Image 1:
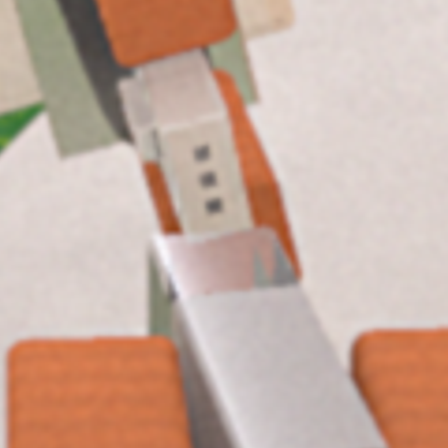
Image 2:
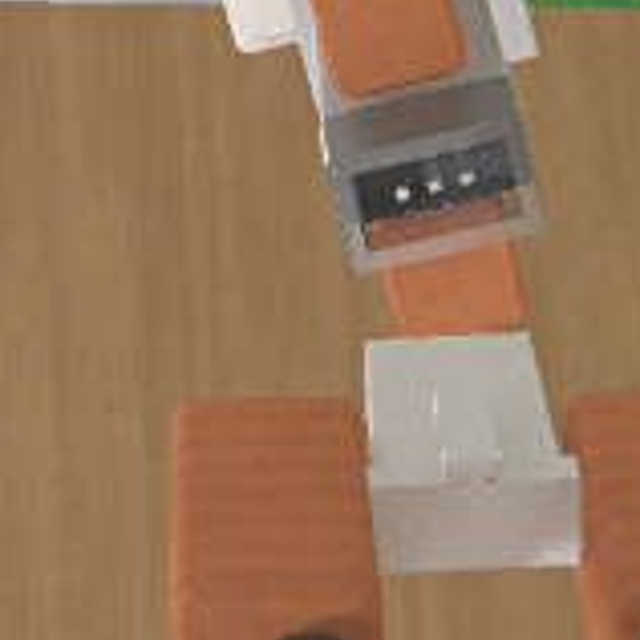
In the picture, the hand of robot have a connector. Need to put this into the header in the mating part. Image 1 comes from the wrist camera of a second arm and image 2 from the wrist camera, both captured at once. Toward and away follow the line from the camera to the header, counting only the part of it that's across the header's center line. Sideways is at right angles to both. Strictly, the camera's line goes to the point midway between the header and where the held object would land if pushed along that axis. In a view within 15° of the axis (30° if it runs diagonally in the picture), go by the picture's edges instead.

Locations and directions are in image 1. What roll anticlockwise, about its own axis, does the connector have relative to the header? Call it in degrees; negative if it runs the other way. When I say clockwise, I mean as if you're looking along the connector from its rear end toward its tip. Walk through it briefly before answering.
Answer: Across its tip, its midline runs from (175, 188) to (241, 171)
Matched to the header, that would run from (174, 182) to (241, 177)
So it's rolled about 12° clockwise
So: -12
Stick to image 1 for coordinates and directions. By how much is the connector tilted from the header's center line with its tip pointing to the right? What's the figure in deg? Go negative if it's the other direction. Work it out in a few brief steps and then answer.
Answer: Tip at (208, 180)
10 mm back along its center line: (183, 115)
If it were straight, that would be at (176, 115)
The difference has a component of 6.7 px to the right
At about 14.3 px/mm, that's 6.7 / 14.3 = 0.5 mm
Its rear end leans asin(0.5 / 10) = 3° that way, so its tip points to the left
So: -3
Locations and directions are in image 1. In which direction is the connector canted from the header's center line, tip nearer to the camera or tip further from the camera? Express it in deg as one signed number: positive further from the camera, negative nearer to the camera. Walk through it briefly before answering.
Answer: Tip at (208, 180)
10 mm back along its center line: (183, 115)
If it were straight, that would be at (176, 115)
The difference has a component of 2.6 px further from the camera
At about 12.71 px/mm, that's 2.6 / 12.71 = 0.2 mm
Its rear end leans asin(0.2 / 10) = 1° that way, so its tip points nearer to the camera
So: -1
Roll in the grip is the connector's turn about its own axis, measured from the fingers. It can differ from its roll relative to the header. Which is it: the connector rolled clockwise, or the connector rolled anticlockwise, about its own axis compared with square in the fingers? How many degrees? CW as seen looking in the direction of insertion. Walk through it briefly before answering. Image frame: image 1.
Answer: Across its tip, its midline runs from (175, 188) to (241, 171)
Square in the fingers, that would run from (175, 189) to (240, 170)
So it's rolled about 2° anticlockwise
So: anticlockwise, 2 degrees
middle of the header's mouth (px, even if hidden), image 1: (210, 322)
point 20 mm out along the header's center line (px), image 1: (144, 173)
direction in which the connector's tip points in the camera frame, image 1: [0.11, 0.33, -0.94]
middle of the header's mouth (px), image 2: (436, 196)
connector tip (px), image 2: (446, 369)
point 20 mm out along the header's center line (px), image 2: (465, 347)
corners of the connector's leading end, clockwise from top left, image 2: (363, 337), (527, 329), (528, 401), (366, 409)
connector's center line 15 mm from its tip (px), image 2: (474, 522)
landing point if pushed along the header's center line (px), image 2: (425, 251)
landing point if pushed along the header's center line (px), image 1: (265, 295)
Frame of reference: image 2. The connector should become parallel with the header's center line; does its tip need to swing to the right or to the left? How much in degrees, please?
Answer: 0 degrees
